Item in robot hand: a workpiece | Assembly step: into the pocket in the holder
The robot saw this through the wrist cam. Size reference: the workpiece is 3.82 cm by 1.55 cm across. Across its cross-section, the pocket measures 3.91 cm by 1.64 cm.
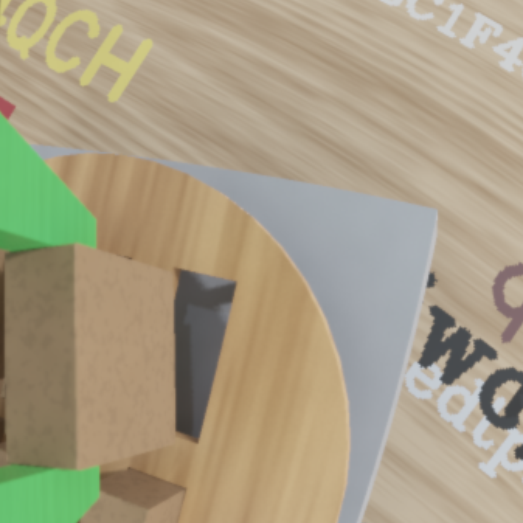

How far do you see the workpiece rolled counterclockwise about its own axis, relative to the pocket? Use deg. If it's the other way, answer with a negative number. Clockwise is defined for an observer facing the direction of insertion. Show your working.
Across its leading end, its midline runs from (142, 275) to (144, 442)
Matched to the pocket, that would run from (163, 276) to (124, 438)
So it's rolled about 16° counterclockwise
So: 16

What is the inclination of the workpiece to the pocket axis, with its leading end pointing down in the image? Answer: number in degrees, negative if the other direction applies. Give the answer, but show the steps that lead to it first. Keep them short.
Leading end at (143, 358)
30 mm back along its center line: (72, 357)
If it were straight, that would be at (74, 363)
The difference has a component of 6.1 px up in the image
At about 5.37 px/mm, that's 6.1 / 5.37 = 1.1 mm
Its rear end leans asin(1.1 / 30) = 2° that way, so its leading end points down in the image
So: 2

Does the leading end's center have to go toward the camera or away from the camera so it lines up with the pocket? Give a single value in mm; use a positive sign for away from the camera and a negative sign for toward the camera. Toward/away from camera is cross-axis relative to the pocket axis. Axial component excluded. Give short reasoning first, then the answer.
Leading end at (143, 358), pocket at (186, 355)
Gap along the axis ≈ 8.7 mm
Pushed straight in, it lands at (159, 357)
Its miss has a component of 26.7 px away from the camera
Scale that way ≈ 3.87 px/mm
Offset = 26.7 / 3.87 = 6.9 mm
So: -6.9
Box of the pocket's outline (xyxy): [137, 267, 237, 444]
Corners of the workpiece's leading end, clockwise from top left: (113, 277), (173, 272), (176, 443), (115, 440)
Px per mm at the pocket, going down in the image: 4.2
